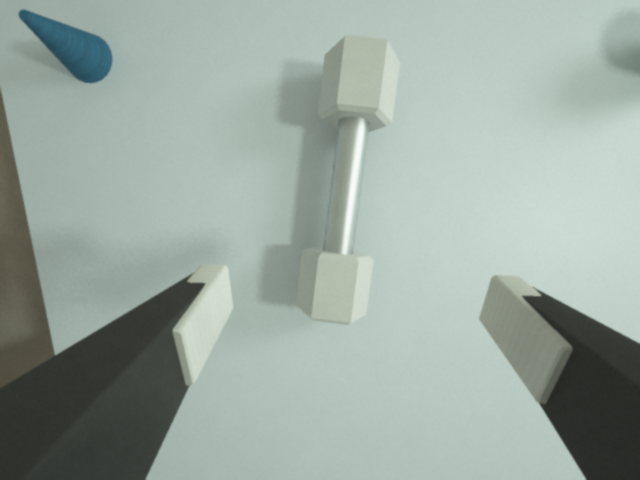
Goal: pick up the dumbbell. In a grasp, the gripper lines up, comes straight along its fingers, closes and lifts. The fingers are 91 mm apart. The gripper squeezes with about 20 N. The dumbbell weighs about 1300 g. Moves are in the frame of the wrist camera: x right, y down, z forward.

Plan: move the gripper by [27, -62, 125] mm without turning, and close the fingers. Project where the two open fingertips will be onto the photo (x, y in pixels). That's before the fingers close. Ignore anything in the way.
[313, 185] and [427, 188]

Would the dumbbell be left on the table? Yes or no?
No

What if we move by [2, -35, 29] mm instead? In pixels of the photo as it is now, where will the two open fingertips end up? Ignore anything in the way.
[253, 202] and [451, 207]

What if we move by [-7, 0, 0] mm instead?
[211, 288] and [463, 298]

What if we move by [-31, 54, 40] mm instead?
[193, 381] and [375, 391]

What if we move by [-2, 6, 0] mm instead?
[225, 305] and [478, 316]

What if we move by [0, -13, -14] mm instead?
[217, 255] and [509, 266]

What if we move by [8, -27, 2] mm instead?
[254, 213] and [502, 221]

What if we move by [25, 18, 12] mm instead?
[301, 327] and [530, 338]
